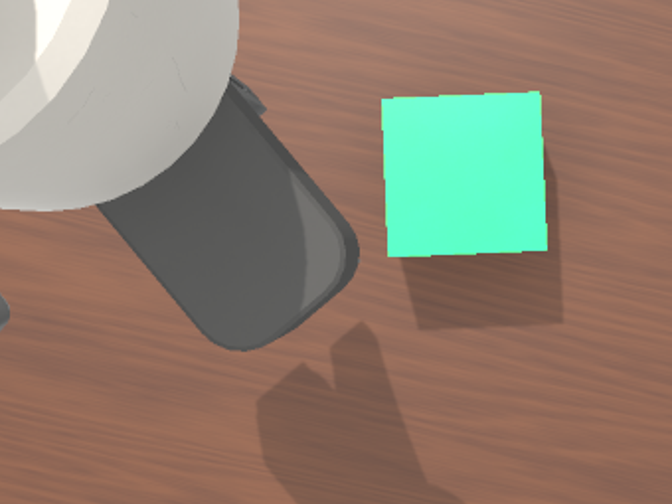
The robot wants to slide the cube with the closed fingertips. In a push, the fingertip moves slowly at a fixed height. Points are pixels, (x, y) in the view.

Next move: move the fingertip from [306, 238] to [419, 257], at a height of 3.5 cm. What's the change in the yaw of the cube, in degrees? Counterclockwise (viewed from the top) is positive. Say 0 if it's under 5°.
21
